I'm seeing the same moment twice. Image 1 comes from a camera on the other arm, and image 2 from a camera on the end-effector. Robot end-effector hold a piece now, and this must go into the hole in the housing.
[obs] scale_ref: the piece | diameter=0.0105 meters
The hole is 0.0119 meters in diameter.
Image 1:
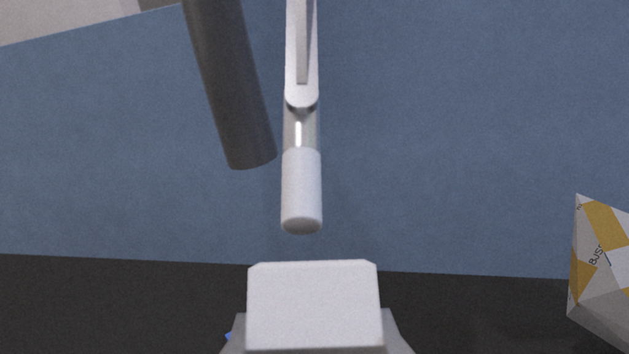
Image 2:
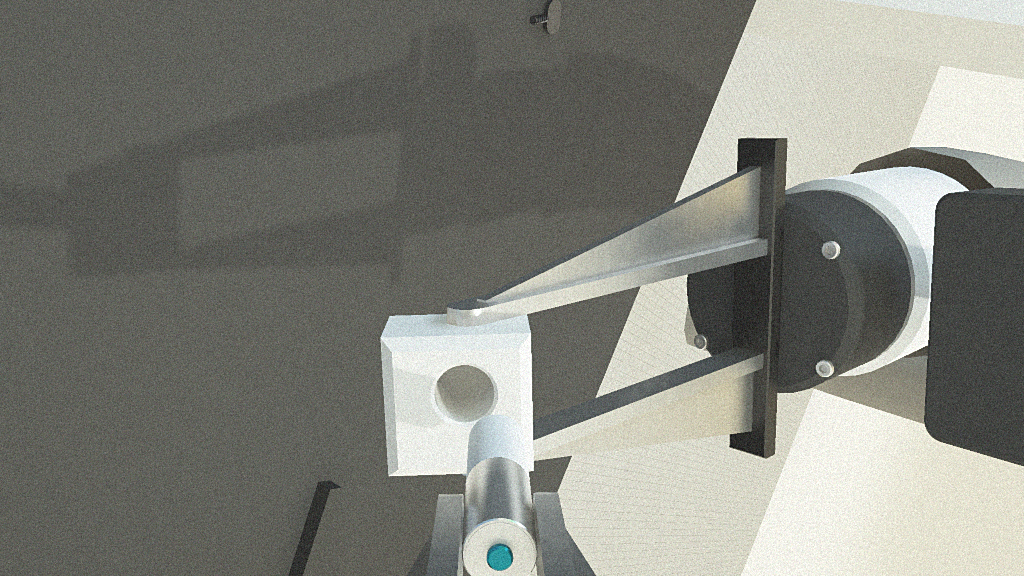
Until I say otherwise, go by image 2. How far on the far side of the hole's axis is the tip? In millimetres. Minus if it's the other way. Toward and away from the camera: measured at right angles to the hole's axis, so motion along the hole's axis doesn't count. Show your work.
Image 2: tip at (496, 440), hole at (464, 395)
Image 1: tip at (301, 227), hole at (324, 277)
Let g be the gap along the axis, d the offset away from image 2's camera, and s the offset to the right in image 2
s ≈ 6.3 mm
In image 2 it looks 8.1 mm out along the axis: 0.32 g + 0.94 d - 0.05 s = 8.1
In image 1 it looks 12.7 mm out along the axis: 0.94 g + 0.35 s = 12.7
Solving: g = 11.2 mm, d = 5.2 mm
So: 5.2

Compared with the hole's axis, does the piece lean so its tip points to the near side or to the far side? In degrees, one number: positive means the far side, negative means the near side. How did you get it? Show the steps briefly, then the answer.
Tip at (496, 440)
30 mm back along its center line: (498, 510)
If it were straight, that would be at (499, 514)
The difference has a component of 3.5 px to the near side
At about 6.05 px/mm, that's 3.5 / 6.05 = 0.6 mm
Its back end leans asin(0.6 / 30) = 1° that way, so its tip points to the far side
So: 1
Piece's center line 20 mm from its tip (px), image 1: (301, 160)
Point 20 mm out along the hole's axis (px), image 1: (320, 206)
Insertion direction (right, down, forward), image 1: [0.03, 0.86, -0.51]
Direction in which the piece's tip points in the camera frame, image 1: [0.01, 0.86, -0.52]
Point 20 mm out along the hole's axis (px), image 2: (462, 432)
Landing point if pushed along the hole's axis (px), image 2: (495, 419)
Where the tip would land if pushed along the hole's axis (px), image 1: (302, 269)
